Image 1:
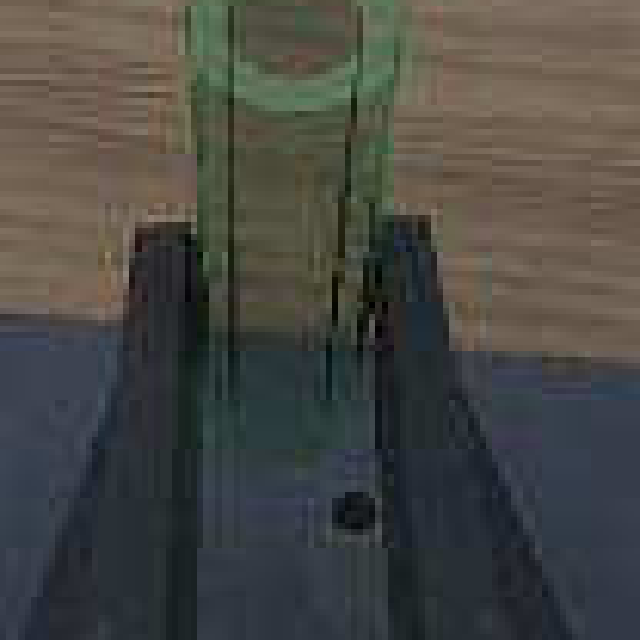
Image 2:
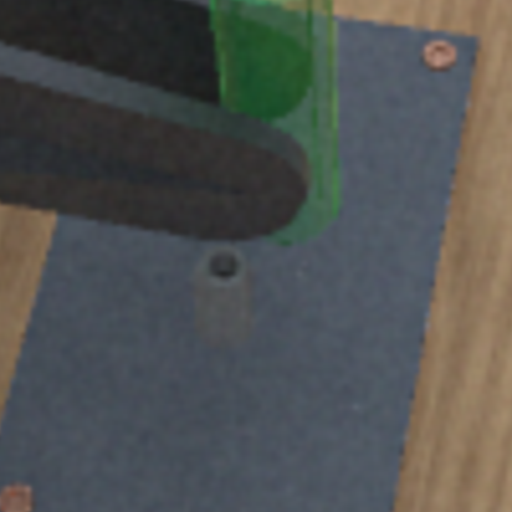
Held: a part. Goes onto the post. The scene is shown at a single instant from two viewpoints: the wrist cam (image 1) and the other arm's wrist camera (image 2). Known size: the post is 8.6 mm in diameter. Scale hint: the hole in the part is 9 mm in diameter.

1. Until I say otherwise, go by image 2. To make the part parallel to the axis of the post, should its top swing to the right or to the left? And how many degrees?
Right, 4°
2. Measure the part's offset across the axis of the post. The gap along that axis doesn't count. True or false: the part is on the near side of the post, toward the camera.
False
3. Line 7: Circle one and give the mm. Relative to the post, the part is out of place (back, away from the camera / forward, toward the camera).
Back, away from the camera, 6.0 mm
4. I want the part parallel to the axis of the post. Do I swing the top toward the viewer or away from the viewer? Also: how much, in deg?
Away, 2°
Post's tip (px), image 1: [354, 512]
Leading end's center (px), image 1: [279, 394]
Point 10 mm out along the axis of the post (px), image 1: [356, 457]
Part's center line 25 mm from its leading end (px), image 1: [285, 242]
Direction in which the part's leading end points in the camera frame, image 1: [-0.03, 0.53, 0.85]
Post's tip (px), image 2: [223, 265]
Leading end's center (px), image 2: [287, 200]
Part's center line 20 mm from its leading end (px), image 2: [280, 115]
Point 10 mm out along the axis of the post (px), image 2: [223, 225]
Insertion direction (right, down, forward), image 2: [0.05, 0.44, 0.90]
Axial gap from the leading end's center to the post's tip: 7.0 mm
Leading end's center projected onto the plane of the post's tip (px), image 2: [286, 229]
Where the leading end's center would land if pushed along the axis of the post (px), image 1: [281, 434]
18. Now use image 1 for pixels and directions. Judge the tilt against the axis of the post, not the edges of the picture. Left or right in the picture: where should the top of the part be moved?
Left
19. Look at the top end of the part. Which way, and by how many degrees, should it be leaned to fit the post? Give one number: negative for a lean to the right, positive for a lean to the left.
+2°
